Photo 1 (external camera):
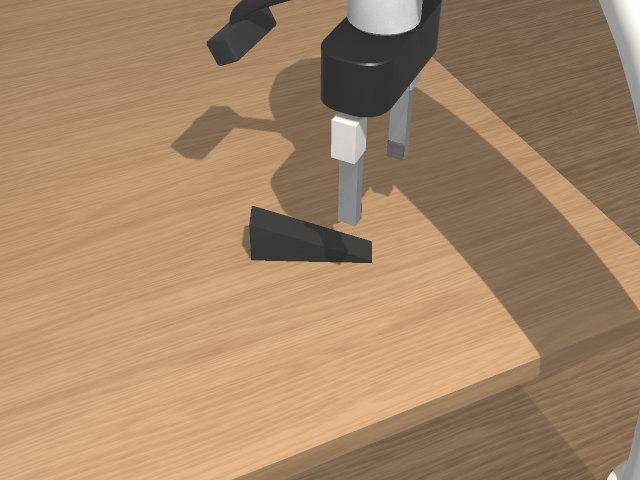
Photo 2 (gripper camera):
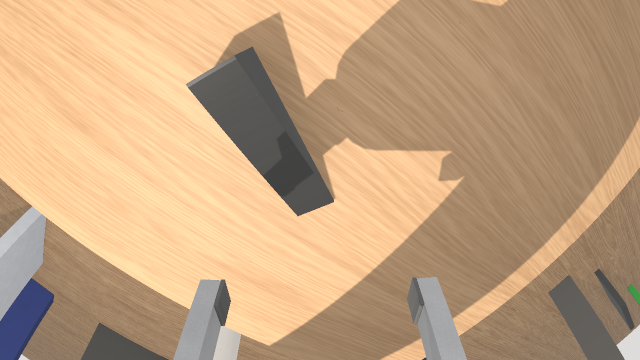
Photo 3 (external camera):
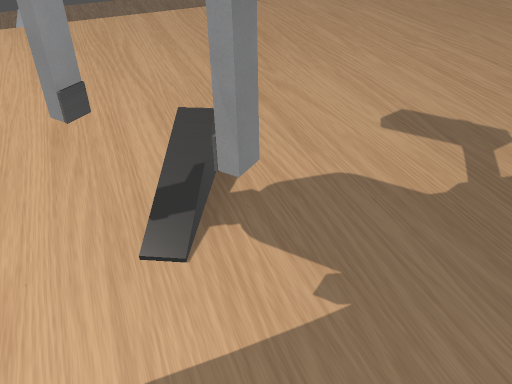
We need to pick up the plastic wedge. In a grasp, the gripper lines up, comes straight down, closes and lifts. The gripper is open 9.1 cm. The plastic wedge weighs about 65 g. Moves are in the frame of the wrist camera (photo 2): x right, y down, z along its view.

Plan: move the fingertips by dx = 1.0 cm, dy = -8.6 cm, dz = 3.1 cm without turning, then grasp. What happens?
A finger hits the plastic wedge on the way in.

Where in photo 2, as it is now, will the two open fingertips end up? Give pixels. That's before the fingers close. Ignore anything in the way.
[256, 126] and [412, 126]

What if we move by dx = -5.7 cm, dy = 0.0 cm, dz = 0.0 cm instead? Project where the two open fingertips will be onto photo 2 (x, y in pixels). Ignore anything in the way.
[133, 280] and [296, 290]
